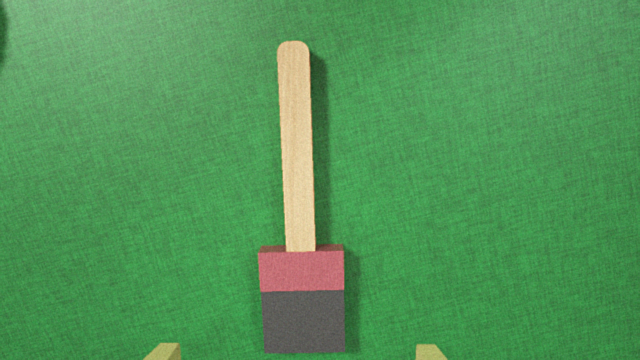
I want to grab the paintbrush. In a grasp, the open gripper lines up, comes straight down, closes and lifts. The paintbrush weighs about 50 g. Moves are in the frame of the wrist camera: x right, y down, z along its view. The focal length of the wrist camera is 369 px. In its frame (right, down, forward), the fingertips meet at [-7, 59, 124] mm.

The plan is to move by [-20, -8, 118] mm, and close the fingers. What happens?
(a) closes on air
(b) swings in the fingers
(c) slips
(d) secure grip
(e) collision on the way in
e

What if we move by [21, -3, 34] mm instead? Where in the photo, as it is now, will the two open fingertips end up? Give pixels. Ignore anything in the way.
[259, 309] and [443, 310]
